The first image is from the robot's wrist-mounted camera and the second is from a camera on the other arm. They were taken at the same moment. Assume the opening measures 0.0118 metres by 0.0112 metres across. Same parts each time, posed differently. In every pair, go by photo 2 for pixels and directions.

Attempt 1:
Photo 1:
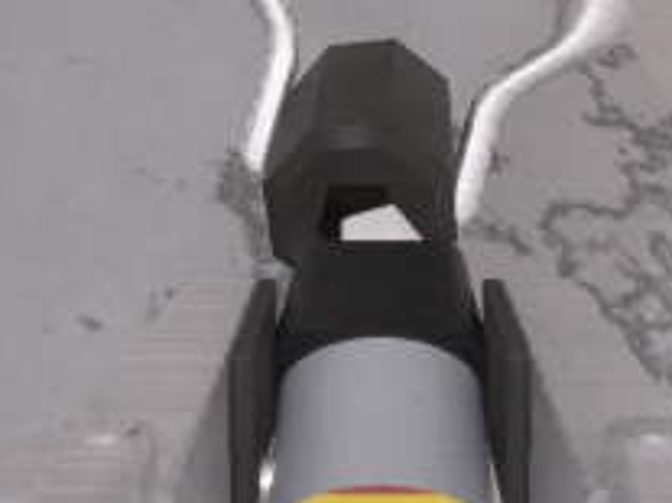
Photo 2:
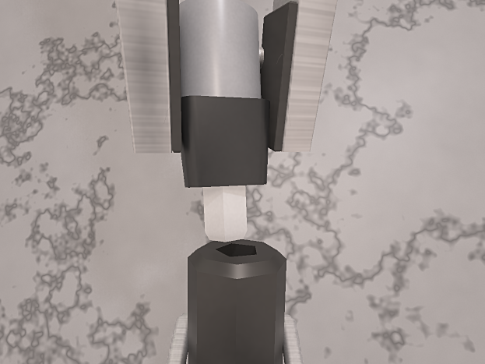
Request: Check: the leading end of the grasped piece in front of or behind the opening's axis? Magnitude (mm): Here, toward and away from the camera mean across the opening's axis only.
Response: 0 mm
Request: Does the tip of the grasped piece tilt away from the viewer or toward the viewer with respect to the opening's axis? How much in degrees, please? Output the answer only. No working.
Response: 4° toward
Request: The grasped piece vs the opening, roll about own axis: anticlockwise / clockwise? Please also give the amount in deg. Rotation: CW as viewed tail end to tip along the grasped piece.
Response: 16° anticlockwise
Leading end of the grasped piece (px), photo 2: [226, 238]
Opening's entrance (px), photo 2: [237, 249]

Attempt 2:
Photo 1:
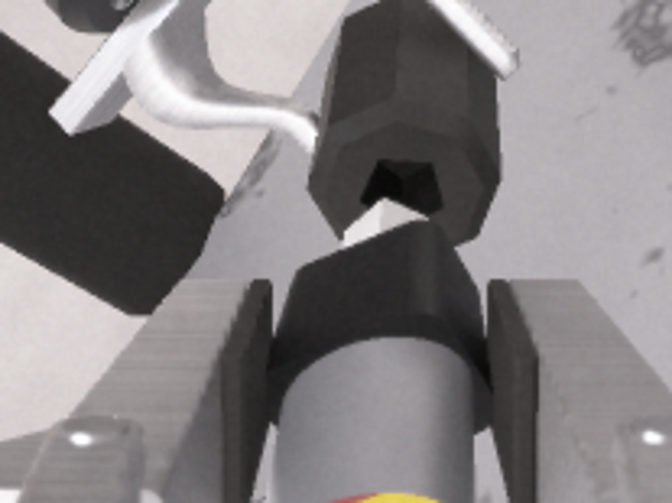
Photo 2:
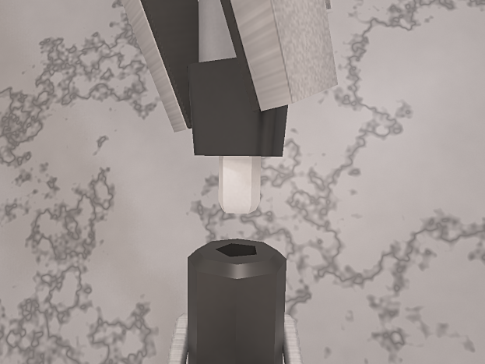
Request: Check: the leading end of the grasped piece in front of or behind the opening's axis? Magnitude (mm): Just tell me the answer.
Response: 2 mm in front
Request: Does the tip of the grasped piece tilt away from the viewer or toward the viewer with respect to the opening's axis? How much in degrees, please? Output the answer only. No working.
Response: 1° away
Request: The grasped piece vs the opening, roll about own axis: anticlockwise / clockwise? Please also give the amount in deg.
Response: 23° clockwise
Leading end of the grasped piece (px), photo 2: [238, 210]
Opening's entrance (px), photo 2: [237, 249]
